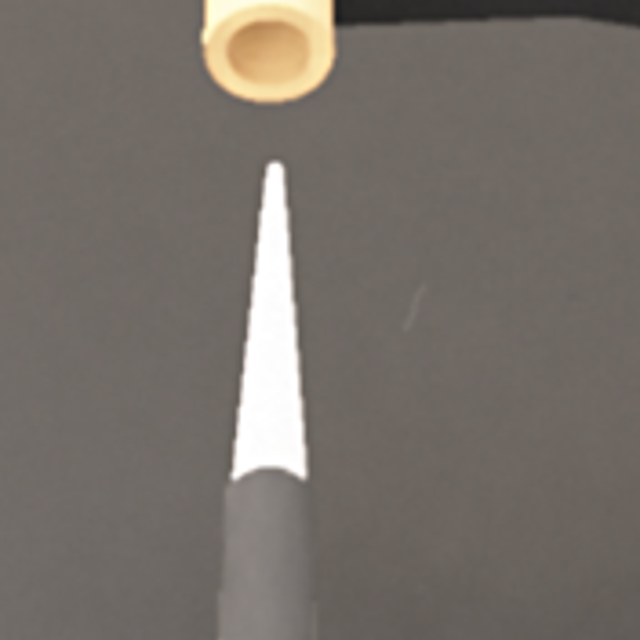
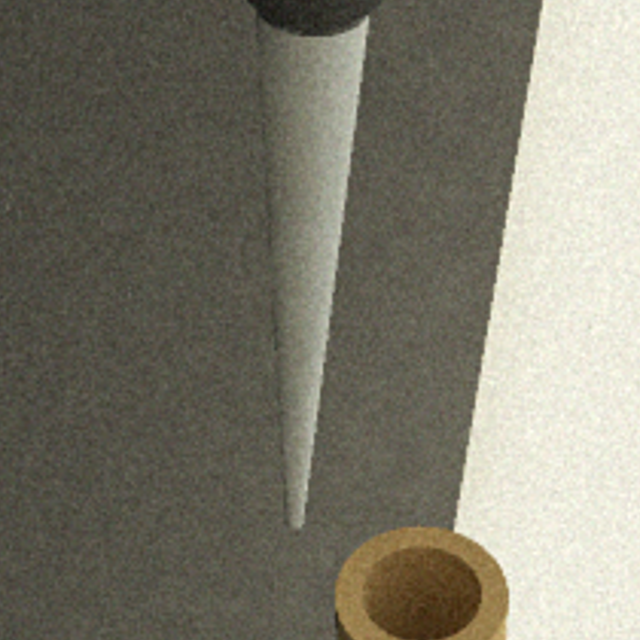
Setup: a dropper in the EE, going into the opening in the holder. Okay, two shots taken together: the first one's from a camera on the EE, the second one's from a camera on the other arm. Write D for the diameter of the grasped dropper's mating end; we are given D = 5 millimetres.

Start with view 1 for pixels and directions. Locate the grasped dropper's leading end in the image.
(275, 169)

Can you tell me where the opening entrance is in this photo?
(269, 53)

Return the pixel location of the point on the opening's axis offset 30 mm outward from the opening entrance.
(267, 326)

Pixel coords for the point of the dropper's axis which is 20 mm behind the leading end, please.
(272, 340)

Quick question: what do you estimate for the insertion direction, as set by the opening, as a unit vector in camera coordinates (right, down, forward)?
[0.00, -0.73, 0.68]

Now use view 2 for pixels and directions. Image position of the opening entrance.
(421, 593)

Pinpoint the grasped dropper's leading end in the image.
(293, 522)

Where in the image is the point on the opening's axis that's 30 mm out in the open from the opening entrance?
(424, 199)

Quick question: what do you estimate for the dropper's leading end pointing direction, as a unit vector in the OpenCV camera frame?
[-0.08, 0.74, 0.67]

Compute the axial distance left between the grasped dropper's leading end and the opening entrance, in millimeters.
6

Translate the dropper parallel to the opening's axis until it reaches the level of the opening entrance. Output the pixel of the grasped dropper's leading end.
(298, 589)

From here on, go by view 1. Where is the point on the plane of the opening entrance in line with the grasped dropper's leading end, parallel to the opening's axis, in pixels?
(275, 119)

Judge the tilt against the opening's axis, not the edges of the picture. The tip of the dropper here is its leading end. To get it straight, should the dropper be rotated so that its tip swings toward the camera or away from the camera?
Toward the camera

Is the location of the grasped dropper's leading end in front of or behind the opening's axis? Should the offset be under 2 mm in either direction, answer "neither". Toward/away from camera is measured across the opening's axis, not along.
behind

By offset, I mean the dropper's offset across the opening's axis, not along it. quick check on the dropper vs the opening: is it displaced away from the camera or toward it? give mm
away from the camera, 7 mm

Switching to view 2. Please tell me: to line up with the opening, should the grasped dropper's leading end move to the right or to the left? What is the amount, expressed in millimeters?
7 mm right

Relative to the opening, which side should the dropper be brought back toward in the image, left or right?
Right

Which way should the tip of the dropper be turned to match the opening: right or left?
Right

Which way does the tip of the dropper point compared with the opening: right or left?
Left
